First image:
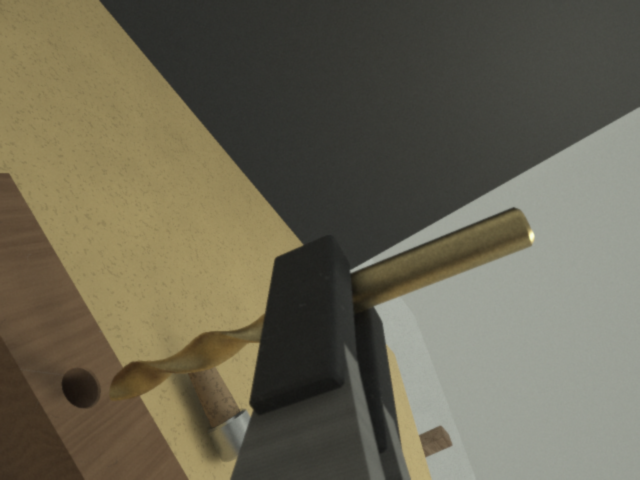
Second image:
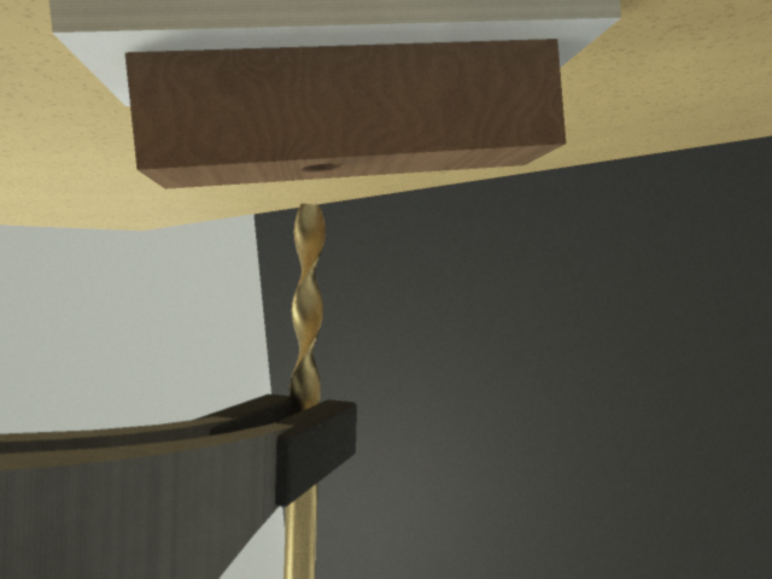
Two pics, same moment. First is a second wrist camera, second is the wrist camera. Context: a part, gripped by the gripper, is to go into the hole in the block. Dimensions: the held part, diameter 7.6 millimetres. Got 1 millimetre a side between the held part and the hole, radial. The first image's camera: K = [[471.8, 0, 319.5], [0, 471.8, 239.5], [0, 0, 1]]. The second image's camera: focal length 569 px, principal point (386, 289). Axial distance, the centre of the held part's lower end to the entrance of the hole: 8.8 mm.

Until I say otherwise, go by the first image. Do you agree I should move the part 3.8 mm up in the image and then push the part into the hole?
No. Tilt the part's rear end 7° up in the image, pivoting on its leading end. Then make that move, and guide it straight in.

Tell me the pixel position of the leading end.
(116, 386)

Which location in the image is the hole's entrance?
(81, 386)

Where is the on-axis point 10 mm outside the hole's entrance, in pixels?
(113, 367)

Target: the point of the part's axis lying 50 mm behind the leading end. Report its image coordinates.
(316, 307)

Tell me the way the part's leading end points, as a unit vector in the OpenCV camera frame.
[-0.89, 0.38, 0.24]

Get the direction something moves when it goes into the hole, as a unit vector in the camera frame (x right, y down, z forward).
[-0.84, 0.50, 0.24]

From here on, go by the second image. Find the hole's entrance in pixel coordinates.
(323, 168)

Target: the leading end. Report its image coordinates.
(310, 205)

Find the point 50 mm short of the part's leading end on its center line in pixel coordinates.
(304, 413)

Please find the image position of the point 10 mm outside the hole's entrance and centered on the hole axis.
(326, 209)

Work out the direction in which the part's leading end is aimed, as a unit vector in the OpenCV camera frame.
[0.03, -1.00, -0.01]

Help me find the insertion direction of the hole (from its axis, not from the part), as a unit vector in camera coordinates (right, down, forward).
[-0.09, -1.00, -0.03]

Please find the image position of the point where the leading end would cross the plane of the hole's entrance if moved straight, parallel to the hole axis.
(307, 168)

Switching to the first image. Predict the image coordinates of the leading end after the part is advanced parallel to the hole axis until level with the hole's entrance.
(88, 402)
